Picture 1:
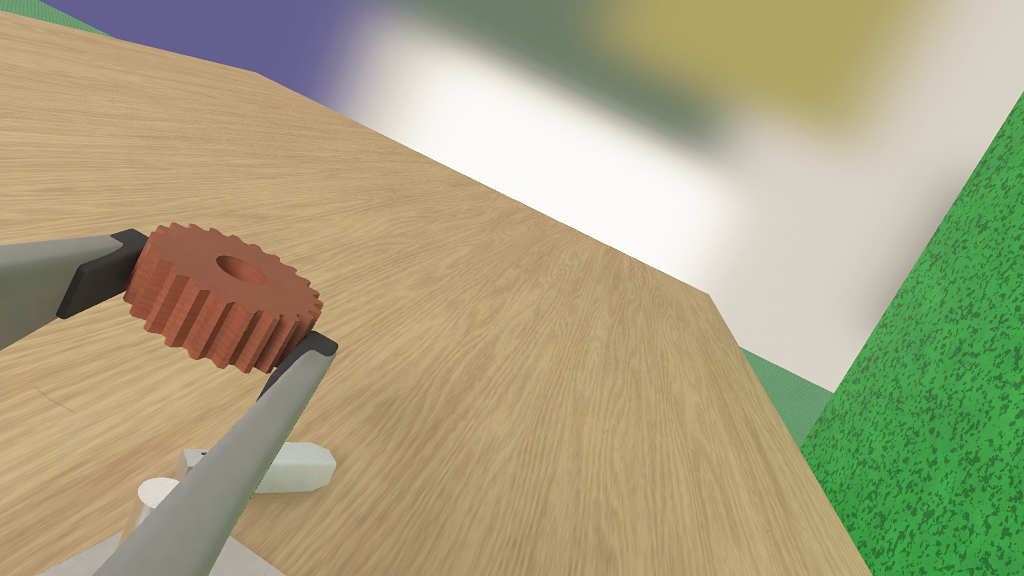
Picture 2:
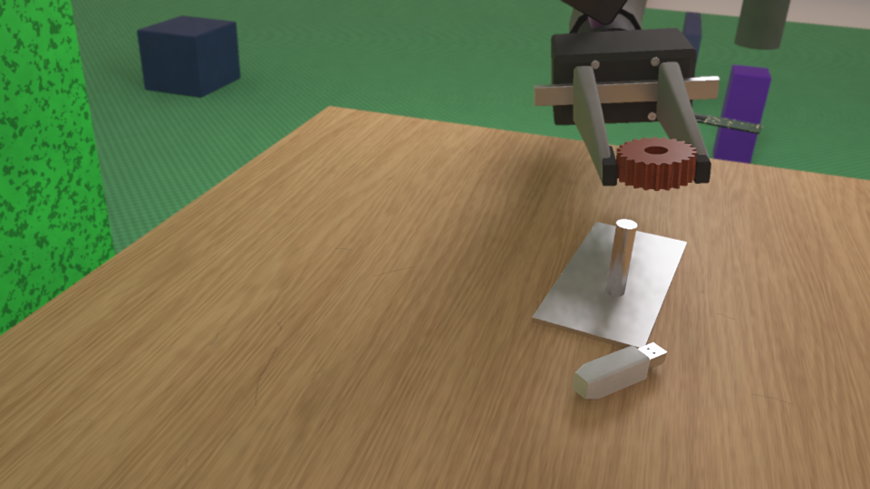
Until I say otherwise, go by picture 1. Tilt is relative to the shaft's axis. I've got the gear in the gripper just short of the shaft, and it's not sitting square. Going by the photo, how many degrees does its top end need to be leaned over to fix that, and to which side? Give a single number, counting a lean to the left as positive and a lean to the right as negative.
6.6°

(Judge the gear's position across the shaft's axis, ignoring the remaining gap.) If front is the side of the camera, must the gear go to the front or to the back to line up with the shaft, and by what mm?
To the front, 13.8 mm.
